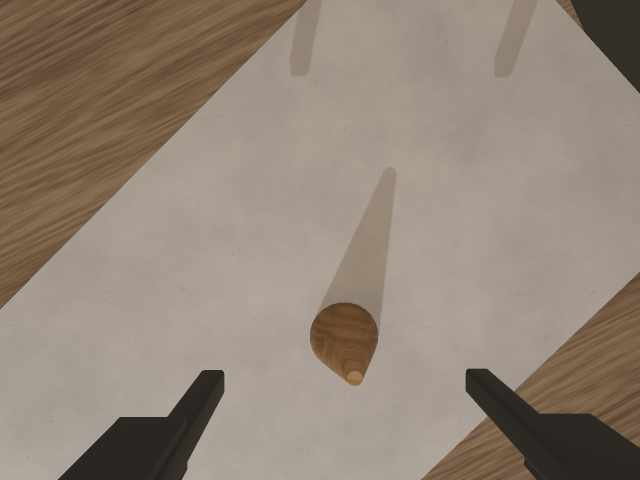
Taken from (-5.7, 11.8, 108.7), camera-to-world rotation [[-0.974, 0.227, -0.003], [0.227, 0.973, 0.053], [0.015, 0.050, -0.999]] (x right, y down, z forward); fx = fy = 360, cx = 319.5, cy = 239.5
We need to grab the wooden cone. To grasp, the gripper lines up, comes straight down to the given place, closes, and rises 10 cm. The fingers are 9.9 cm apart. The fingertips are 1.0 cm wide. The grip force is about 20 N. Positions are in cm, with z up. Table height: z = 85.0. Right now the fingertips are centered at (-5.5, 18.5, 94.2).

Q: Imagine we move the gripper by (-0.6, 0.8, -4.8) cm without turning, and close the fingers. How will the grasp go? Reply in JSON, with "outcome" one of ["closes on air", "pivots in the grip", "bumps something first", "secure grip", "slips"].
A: {"outcome": "secure grip"}
